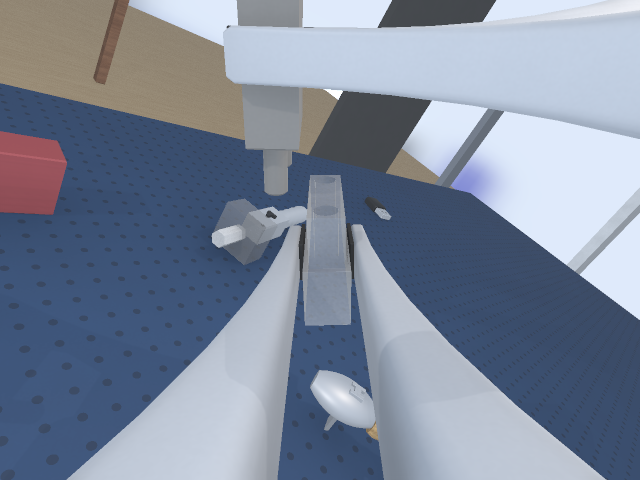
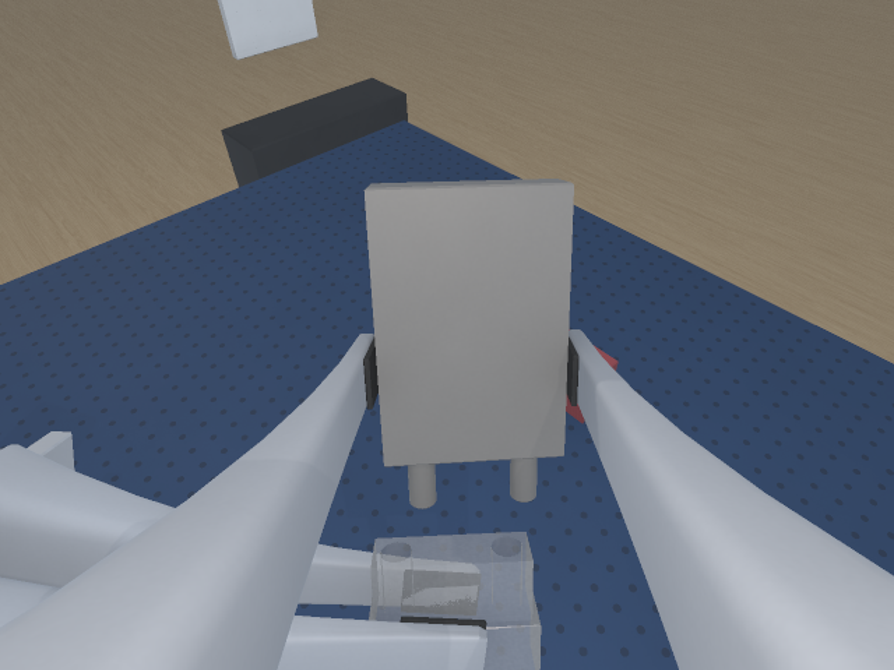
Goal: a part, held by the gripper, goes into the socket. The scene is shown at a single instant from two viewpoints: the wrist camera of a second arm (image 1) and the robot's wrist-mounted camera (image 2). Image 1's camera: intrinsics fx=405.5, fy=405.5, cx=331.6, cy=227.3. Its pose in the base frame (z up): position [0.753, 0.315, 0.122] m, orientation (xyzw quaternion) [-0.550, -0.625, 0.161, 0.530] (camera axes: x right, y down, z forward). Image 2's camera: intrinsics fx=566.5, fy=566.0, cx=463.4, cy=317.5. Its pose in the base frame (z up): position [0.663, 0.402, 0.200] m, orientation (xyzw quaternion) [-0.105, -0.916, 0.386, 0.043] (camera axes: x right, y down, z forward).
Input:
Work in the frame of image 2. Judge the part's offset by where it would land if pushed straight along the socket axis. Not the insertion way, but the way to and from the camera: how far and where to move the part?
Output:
13.1 mm closer to the camera
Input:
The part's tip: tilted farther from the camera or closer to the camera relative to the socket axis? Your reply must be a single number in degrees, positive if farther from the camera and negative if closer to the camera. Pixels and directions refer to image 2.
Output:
3
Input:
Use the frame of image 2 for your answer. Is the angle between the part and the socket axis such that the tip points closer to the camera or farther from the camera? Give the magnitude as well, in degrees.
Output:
farther, 3°
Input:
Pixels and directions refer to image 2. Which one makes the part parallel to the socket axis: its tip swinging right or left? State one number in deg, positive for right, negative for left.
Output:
0
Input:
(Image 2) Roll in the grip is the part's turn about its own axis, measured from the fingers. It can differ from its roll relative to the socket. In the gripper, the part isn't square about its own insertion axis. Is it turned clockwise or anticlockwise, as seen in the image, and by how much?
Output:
anticlockwise, 5°
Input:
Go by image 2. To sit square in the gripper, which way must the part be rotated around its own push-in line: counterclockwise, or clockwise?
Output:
It must be rotated clockwise, by 5 degrees.
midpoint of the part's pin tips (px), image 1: [279, 177]
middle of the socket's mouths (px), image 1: [325, 193]
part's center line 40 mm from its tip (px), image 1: [275, 18]
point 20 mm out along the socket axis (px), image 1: [324, 119]
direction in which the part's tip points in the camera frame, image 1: [-0.04, 0.89, 0.45]
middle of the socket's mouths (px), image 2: [451, 549]
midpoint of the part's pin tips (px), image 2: [473, 499]
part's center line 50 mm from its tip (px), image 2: [469, 283]
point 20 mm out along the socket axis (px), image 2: [449, 460]
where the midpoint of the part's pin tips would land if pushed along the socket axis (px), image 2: [473, 511]
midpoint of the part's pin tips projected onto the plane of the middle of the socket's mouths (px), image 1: [280, 187]
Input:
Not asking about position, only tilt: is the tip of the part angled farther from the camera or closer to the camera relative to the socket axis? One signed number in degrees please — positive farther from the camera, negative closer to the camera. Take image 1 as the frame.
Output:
0
